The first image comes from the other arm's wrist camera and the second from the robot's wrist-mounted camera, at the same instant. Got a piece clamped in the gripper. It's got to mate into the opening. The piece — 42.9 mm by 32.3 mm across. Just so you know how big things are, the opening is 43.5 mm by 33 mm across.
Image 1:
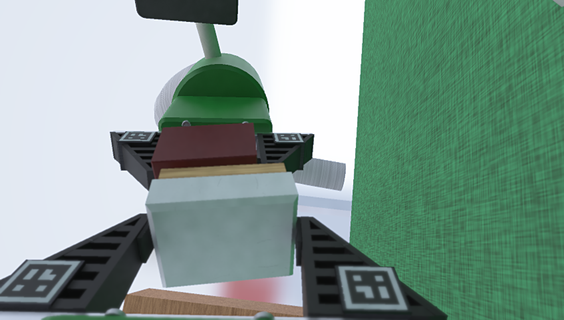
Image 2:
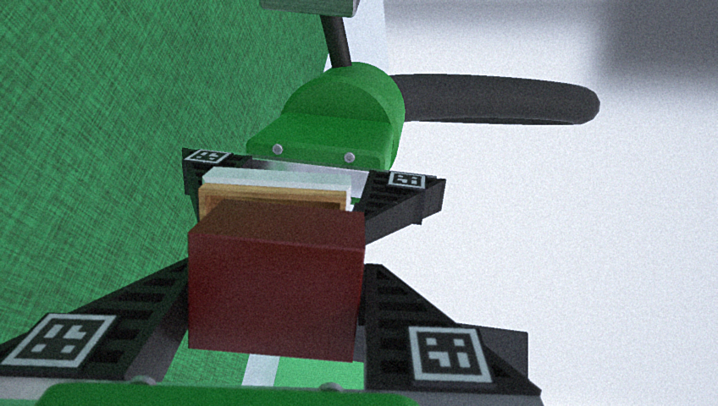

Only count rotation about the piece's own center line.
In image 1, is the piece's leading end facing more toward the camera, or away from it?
Toward

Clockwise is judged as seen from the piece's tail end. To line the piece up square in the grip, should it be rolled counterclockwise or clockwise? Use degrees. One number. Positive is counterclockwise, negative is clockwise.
+4

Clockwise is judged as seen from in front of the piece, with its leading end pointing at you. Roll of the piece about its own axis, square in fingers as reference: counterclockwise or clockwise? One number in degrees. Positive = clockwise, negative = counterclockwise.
-4

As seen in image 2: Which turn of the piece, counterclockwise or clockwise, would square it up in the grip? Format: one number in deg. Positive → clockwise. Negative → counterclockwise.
-4
